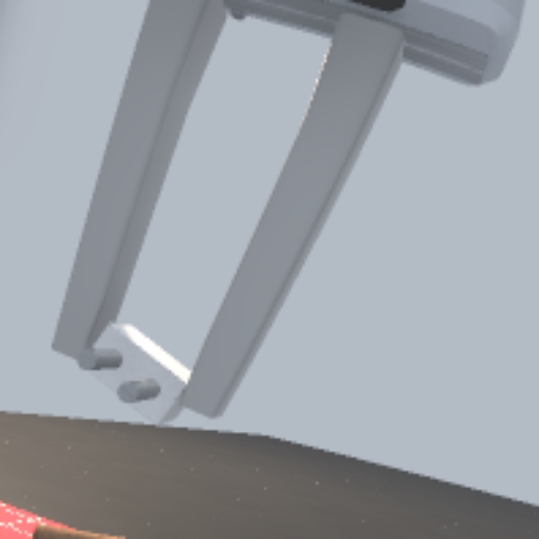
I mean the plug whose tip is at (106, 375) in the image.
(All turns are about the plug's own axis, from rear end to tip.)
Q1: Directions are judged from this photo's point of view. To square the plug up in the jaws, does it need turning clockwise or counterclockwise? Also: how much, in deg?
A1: Counterclockwise, 15.0 deg
